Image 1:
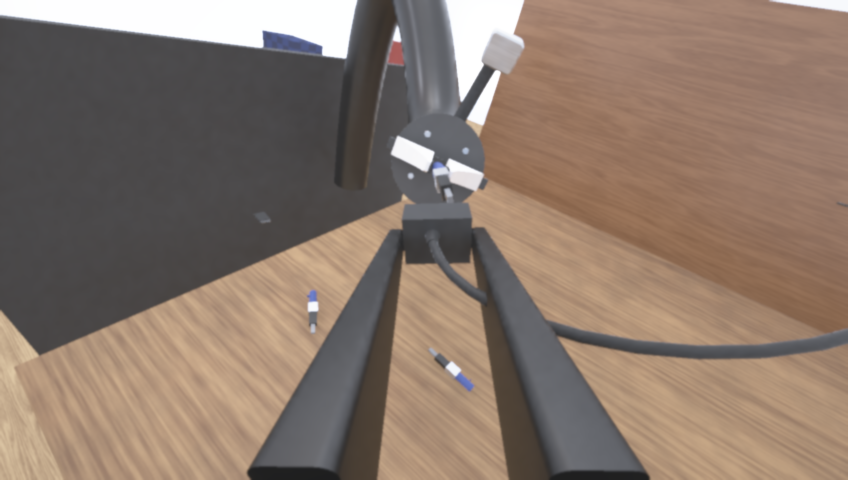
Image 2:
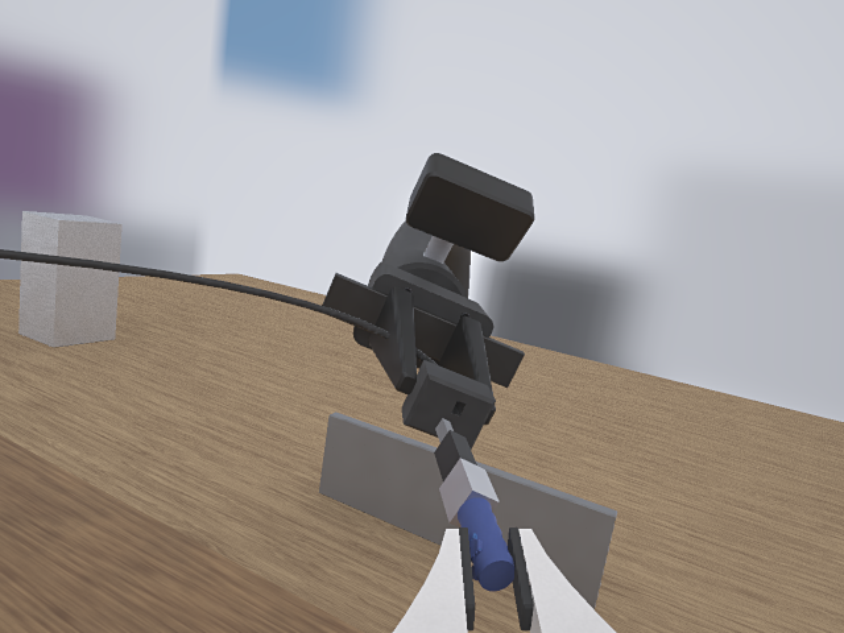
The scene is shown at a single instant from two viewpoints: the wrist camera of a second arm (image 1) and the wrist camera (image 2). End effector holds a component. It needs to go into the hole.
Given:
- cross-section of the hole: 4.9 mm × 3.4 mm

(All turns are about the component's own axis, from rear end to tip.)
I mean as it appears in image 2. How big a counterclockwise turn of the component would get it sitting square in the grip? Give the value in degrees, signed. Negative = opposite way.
32
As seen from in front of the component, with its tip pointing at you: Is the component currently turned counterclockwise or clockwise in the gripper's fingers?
counterclockwise
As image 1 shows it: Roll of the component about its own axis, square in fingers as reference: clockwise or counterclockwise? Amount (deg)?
32° counterclockwise
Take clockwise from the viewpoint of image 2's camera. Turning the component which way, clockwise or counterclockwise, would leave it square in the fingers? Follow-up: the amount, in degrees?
32° counterclockwise
